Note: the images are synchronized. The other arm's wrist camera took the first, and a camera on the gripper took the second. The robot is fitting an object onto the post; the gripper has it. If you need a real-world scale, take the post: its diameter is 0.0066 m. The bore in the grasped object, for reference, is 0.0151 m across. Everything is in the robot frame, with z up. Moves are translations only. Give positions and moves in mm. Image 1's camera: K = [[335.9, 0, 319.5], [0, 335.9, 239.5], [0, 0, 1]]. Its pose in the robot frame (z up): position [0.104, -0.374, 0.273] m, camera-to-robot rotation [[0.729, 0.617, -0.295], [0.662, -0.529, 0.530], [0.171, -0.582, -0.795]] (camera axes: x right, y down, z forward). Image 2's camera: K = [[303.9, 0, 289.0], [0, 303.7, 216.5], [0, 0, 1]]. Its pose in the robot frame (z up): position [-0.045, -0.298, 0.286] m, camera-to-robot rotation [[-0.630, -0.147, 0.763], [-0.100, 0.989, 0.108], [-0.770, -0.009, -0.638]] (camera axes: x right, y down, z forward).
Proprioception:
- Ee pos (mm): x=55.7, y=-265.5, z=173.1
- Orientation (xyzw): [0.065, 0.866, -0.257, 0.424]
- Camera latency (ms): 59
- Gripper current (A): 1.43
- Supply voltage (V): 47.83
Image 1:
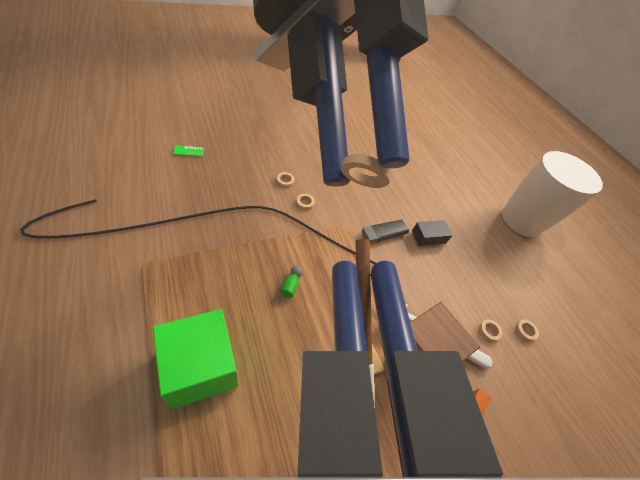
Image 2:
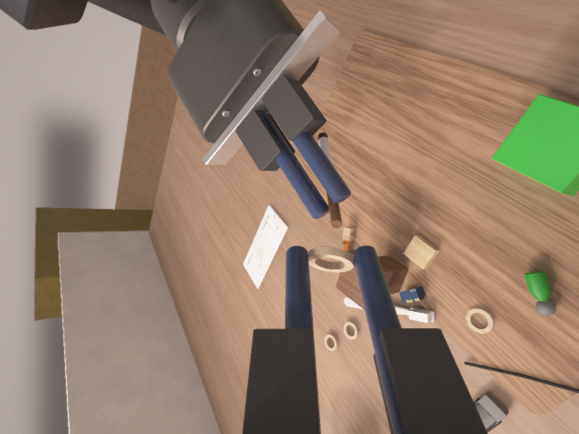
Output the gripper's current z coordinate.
173.1 mm
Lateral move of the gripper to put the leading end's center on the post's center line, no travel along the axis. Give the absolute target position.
x=53.7, y=-262.0, z=165.6
